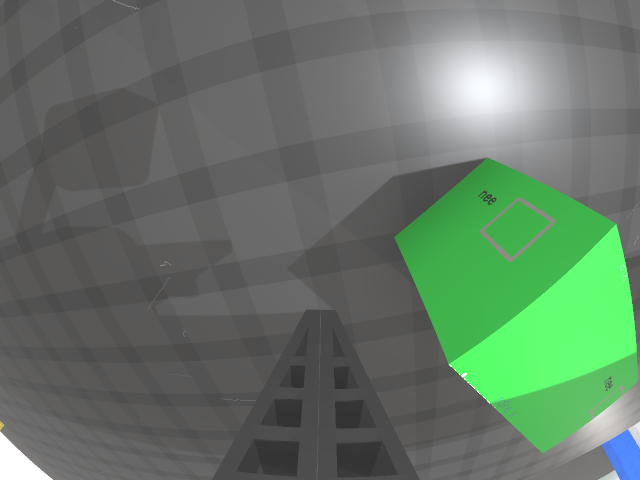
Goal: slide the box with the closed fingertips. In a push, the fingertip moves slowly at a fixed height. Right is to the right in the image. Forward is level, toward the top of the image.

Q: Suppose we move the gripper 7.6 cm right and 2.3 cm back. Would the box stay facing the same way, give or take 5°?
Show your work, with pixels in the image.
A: The push goes from (320, 318) to (535, 358).
In the image, it goes mostly right.
The center of mass is at (530, 314). Projected to the push's height, it's at (564, 360).
The push's line passes through the center of mass.
Pushing right, through the center of mass, slides it with almost no turn.
Answer: Yes.

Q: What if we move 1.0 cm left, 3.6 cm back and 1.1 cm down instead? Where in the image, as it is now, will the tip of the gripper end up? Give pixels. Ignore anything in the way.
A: (293, 376)

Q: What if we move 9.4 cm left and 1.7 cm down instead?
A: (77, 273)

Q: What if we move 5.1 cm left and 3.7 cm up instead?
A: (81, 404)
